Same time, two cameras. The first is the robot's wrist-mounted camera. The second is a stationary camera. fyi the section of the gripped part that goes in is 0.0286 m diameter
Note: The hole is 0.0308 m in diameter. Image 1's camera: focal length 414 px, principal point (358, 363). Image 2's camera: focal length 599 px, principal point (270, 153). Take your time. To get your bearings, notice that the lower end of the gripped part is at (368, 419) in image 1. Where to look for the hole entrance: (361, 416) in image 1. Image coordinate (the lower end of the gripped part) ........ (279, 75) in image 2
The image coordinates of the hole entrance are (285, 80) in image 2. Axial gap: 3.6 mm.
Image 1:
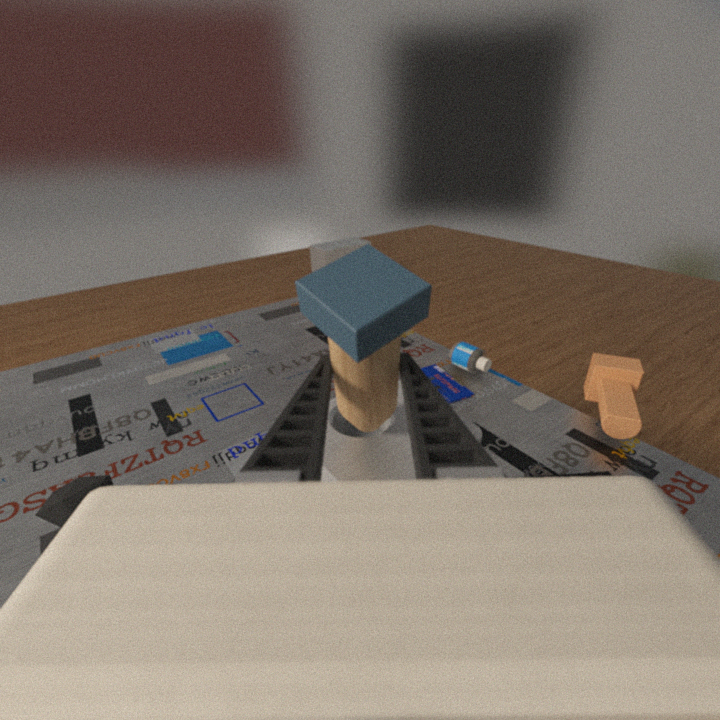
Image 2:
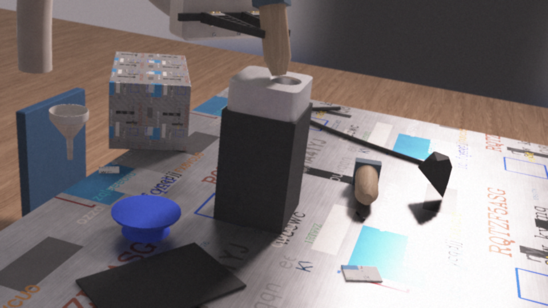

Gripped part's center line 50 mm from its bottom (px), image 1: (365, 353)
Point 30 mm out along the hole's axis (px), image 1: (360, 366)
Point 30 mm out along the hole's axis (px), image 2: (288, 52)
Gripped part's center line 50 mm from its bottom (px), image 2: (274, 27)
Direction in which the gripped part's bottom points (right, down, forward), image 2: [0.10, 0.99, 0.09]
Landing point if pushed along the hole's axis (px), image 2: (278, 78)
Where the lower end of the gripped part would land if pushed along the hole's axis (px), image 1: (368, 424)
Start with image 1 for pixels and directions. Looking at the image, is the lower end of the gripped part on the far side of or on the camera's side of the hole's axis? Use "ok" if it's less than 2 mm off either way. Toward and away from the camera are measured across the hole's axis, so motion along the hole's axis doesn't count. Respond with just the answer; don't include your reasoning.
Camera's side
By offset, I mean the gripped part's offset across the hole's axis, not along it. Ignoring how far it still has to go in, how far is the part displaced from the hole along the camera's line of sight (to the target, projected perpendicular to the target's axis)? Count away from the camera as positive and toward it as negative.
-7.4 mm
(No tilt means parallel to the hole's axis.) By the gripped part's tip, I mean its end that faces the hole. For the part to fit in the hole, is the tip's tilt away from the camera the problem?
Yes
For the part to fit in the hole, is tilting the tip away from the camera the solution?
No
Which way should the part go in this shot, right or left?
It should go left.
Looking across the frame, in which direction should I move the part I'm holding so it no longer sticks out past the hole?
To the left.
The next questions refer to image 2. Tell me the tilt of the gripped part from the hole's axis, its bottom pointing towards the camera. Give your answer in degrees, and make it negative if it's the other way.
17
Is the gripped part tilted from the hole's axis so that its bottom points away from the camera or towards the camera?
Towards
